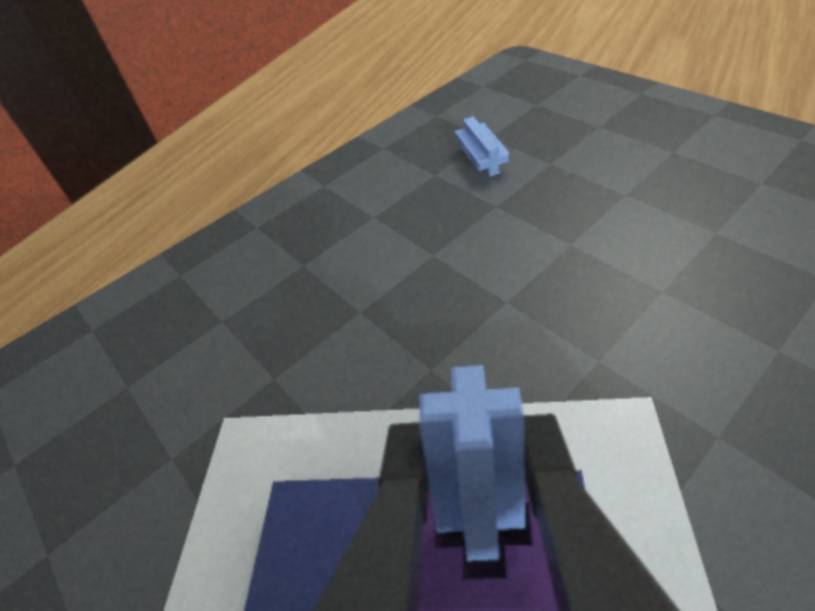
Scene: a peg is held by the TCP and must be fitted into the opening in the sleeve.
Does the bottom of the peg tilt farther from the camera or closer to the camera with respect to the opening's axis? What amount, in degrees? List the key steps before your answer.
Bottom at (479, 517)
30 mm back along its center line: (473, 439)
If it were straight, that would be at (469, 459)
The difference has a component of 20.1 px farther from the camera
At about 4.52 px/mm, that's 20.1 / 4.52 = 4.4 mm
Its back end leans asin(4.4 / 30) = 8° that way, so its bottom points closer to the camera
So: 8° closer
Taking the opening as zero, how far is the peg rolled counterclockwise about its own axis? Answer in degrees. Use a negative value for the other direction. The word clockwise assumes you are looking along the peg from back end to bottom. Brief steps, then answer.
Across its bottom, its midline runs from (441, 519) to (518, 515)
Matched to the opening, that would run from (441, 518) to (518, 517)
So it's rolled about 2° counterclockwise
So: 2
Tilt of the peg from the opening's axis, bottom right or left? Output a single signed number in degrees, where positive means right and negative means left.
-3
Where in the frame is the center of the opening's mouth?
(481, 523)
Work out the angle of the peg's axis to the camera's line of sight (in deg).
30
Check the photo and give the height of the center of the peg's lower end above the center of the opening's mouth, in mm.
3.8
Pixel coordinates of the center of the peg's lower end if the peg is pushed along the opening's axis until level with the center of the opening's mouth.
(480, 523)
